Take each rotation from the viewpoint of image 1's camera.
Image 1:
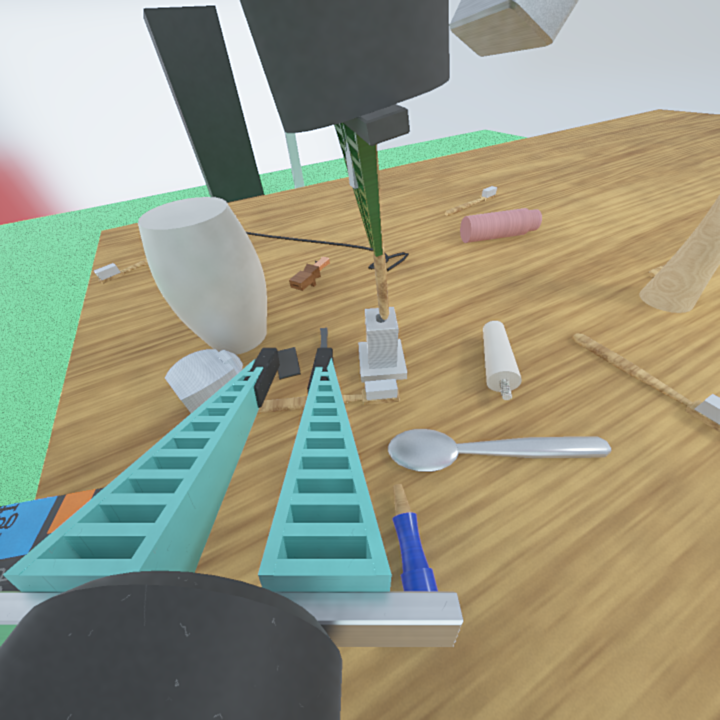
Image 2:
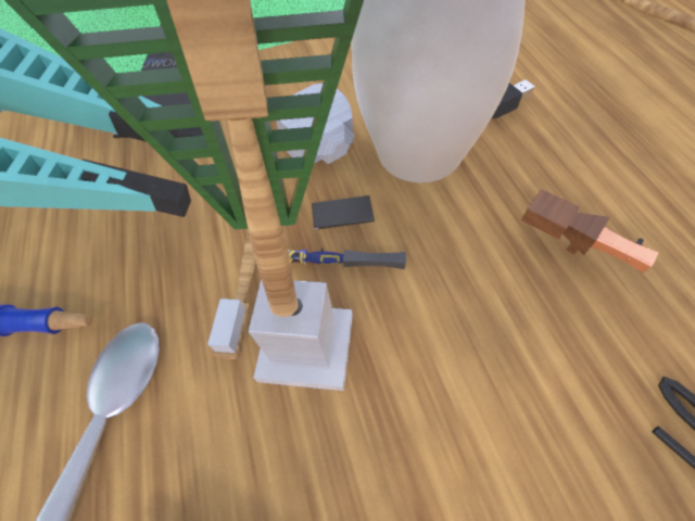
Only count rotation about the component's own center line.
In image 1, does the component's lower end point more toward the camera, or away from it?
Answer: away

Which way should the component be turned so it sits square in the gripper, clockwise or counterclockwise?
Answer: clockwise
